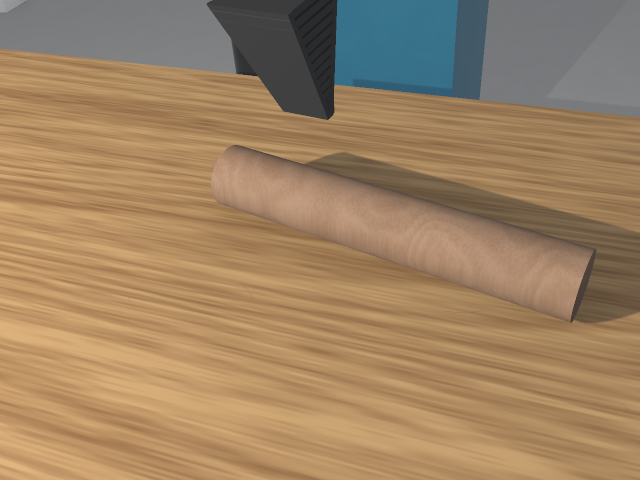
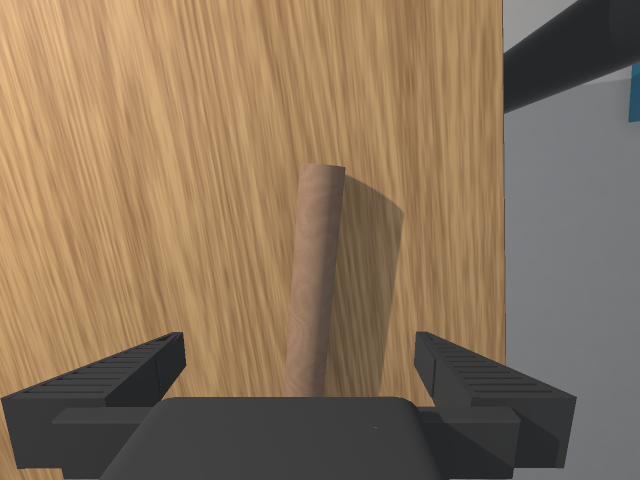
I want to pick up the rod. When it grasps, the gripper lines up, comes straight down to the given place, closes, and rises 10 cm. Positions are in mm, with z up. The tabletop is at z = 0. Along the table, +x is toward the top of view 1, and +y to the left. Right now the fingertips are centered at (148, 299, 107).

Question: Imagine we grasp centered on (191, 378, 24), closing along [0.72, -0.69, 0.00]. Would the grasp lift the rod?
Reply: No.
